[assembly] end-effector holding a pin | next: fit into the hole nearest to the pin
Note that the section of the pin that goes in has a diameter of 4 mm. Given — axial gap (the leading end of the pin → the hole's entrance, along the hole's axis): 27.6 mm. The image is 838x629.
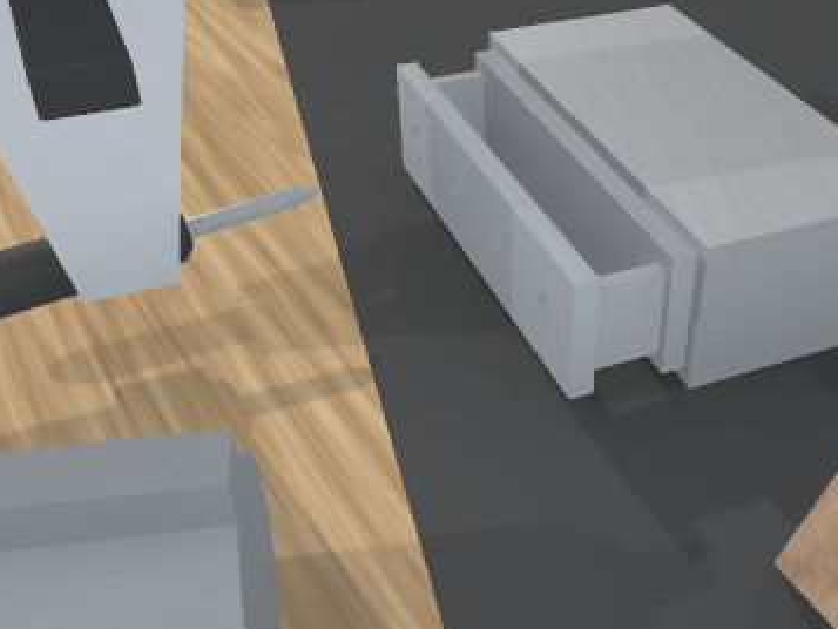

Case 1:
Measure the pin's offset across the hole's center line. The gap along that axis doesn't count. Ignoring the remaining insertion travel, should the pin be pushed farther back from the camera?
Yes.
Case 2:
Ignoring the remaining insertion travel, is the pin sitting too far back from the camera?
No.
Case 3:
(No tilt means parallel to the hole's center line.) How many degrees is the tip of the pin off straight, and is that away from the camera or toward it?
3°, away from the camera
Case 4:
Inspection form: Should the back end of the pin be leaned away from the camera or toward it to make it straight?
The back end should be leaned 3° away from the camera.
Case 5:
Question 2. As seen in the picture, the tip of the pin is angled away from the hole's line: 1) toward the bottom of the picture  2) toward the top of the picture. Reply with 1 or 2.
2
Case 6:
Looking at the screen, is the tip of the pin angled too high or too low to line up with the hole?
Too high
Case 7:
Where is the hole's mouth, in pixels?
(453,186)
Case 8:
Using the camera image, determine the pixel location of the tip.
(321,188)
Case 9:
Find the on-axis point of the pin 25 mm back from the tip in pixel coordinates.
(196,226)
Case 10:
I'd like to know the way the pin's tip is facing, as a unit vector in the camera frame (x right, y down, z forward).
[0.87, -0.35, 0.36]
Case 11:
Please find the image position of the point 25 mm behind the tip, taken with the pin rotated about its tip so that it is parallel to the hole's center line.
(192,214)
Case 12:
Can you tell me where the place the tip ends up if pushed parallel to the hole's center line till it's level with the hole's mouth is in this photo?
(452,163)
